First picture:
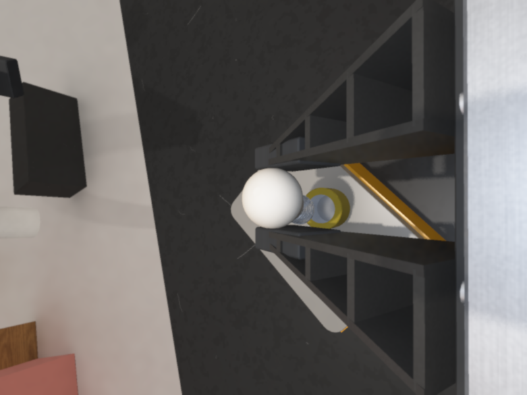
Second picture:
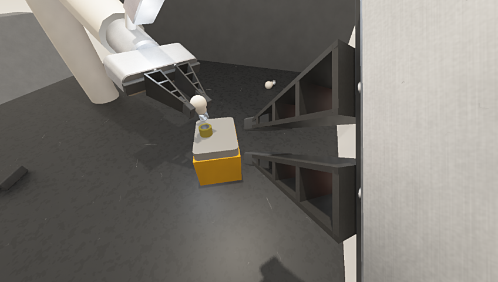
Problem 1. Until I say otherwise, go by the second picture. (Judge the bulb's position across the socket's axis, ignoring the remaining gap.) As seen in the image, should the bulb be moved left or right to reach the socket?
Left
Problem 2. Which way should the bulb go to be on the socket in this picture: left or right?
left
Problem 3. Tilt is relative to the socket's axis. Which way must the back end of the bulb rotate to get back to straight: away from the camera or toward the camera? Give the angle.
Away from the camera, 6°
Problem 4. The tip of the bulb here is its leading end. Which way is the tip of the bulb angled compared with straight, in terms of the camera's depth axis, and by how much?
Away from the camera, 6°
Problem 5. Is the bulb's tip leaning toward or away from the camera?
It's leaning away from the camera.
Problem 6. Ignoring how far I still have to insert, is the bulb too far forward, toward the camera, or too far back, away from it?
It's too far forward.
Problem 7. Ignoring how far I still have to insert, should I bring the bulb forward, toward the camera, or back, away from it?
I should bring it back.
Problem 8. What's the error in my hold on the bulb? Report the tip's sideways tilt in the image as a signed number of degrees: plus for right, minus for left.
9°
